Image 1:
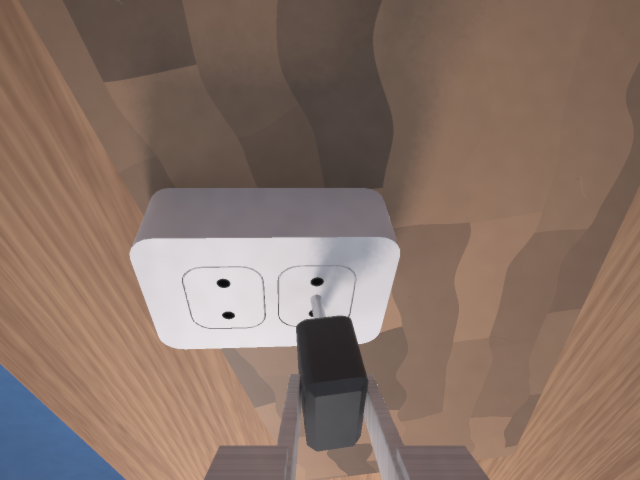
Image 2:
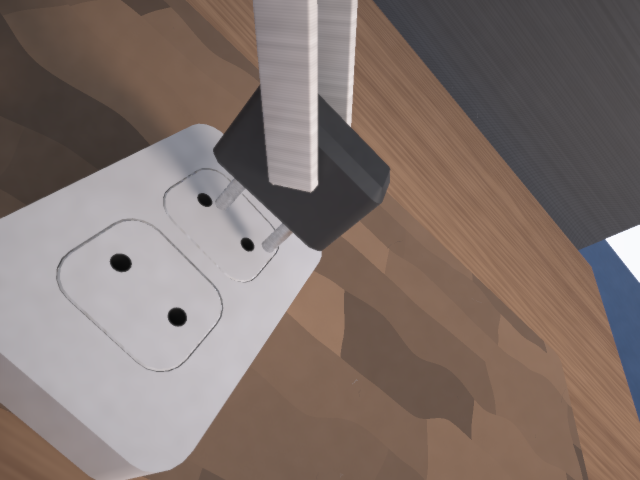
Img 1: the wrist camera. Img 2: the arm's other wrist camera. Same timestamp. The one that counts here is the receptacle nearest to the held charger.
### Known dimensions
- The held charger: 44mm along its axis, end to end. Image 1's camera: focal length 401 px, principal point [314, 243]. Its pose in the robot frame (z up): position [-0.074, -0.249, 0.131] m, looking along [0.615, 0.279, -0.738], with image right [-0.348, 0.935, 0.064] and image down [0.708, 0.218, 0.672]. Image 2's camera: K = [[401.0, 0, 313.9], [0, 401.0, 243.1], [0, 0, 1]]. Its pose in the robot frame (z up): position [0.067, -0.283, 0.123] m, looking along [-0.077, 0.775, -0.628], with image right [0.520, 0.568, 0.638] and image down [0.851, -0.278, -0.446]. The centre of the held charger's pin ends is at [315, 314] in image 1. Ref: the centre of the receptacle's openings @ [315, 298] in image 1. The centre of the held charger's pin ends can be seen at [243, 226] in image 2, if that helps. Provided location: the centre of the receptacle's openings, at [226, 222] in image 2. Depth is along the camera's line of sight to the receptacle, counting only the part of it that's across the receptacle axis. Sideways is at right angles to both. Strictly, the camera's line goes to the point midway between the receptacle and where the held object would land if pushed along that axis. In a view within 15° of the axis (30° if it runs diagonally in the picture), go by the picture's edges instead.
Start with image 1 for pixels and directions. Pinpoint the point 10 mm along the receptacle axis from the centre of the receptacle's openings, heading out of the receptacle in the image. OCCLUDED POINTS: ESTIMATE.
[317, 319]
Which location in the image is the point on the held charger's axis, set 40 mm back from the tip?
[334, 411]
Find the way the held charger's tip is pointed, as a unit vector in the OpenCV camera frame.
[-0.14, -0.63, 0.77]
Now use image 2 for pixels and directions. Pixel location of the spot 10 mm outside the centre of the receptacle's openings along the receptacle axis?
[243, 206]
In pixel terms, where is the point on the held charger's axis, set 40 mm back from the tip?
[327, 139]
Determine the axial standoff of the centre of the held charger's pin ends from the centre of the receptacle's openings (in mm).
4.3 mm
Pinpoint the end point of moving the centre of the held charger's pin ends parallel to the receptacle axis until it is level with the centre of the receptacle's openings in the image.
[236, 233]
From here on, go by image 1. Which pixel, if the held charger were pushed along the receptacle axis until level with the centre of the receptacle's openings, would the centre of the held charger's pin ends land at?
[315, 305]
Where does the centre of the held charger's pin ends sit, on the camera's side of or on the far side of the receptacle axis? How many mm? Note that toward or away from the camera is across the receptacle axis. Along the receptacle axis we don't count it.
Far side, 4.6 mm
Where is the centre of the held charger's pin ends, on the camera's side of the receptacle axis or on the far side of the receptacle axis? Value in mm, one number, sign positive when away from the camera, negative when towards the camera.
4.6
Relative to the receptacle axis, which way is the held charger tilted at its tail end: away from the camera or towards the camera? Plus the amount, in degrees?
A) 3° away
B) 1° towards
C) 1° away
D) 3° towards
D
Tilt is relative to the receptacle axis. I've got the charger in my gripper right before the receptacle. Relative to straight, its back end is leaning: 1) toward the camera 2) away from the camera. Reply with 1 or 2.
1
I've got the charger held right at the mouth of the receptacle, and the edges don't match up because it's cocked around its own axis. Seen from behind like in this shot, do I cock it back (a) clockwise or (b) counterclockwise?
a
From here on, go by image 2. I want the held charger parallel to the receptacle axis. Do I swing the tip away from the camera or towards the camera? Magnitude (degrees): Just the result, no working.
Away, 4°
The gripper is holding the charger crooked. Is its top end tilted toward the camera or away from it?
away
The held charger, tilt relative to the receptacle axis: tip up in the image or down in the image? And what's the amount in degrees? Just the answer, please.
Down, 3°
